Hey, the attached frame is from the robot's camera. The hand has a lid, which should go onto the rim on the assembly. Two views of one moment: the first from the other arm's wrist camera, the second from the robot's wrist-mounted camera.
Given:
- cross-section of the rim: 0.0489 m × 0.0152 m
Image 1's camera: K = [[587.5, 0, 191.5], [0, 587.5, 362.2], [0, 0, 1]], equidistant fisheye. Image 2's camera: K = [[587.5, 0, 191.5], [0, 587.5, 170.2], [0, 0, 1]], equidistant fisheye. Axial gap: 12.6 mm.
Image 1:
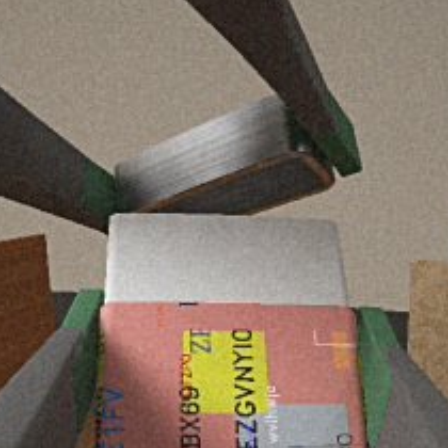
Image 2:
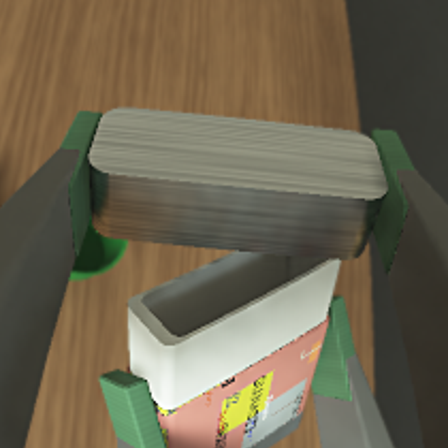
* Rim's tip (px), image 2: (242, 276)

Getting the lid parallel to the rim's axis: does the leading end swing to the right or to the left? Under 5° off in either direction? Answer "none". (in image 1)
none

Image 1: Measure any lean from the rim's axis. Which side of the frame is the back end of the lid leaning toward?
Left

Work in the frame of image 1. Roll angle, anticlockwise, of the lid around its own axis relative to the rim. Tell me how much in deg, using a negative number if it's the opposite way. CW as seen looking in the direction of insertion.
-39.4
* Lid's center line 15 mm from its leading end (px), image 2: (240, 155)
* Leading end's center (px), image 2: (231, 213)
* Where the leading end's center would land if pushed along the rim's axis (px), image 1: (222, 248)

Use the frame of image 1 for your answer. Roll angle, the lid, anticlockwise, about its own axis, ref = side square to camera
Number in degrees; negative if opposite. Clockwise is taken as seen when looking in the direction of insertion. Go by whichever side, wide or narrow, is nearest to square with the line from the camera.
-30.7

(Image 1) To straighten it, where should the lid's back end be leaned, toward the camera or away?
It should be leaned away from the camera.

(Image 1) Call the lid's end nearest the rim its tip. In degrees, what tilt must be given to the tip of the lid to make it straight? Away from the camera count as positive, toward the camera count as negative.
-7.9°

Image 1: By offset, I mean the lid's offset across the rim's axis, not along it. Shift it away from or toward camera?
Toward

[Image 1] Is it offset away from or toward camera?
Away
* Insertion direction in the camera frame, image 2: [-0.04, 0.85, 0.52]
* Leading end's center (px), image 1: (219, 204)
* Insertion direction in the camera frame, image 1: [0.01, 0.94, -0.35]
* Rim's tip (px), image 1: (223, 234)
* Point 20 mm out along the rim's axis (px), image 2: (252, 197)
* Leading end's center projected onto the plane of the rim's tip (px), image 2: (226, 261)
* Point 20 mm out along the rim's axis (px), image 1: (219, 164)

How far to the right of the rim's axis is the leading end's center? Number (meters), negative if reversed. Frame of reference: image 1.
0.000

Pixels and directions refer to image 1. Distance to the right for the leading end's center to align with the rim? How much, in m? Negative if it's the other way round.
0.000
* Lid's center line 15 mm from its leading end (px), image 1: (215, 151)

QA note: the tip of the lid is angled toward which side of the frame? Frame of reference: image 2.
Left

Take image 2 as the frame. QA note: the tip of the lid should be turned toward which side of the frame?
Right
